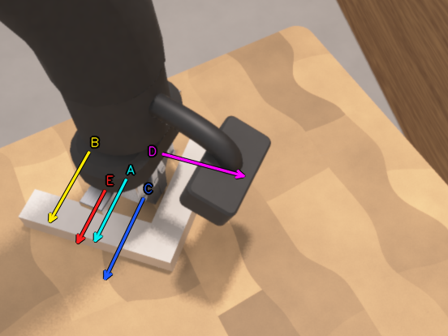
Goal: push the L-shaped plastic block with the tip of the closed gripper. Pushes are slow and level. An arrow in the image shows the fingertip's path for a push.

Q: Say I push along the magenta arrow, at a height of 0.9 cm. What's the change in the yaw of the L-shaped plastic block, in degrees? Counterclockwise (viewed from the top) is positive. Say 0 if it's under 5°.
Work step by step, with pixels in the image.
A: The push goes from (163, 154) to (243, 175).
In the image, it goes mostly right.
The center of mass is at (141, 208).
The push's line passes above the center of mass.
Pushing right, above the center of mass, turns it clockwise.
Answer: -38
